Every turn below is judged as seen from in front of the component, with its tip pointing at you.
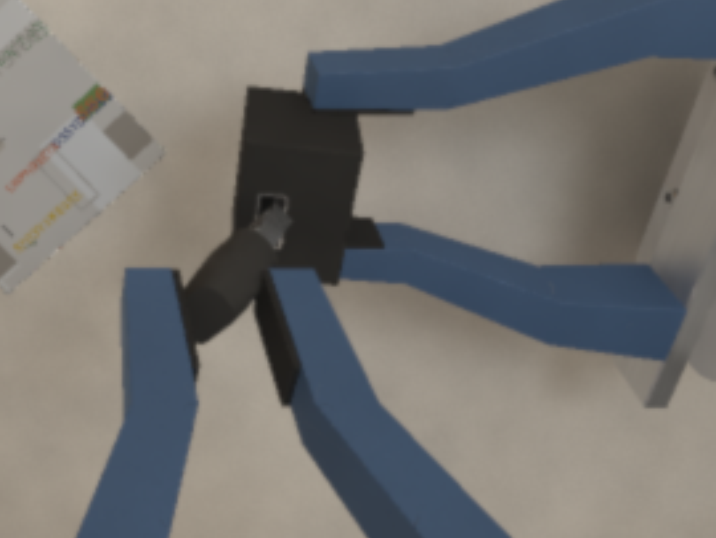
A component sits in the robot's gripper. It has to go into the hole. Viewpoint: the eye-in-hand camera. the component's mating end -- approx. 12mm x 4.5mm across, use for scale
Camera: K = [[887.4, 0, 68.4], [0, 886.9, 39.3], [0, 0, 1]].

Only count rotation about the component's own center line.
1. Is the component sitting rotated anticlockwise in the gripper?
Yes
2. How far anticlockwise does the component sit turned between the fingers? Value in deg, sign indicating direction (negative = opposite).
32
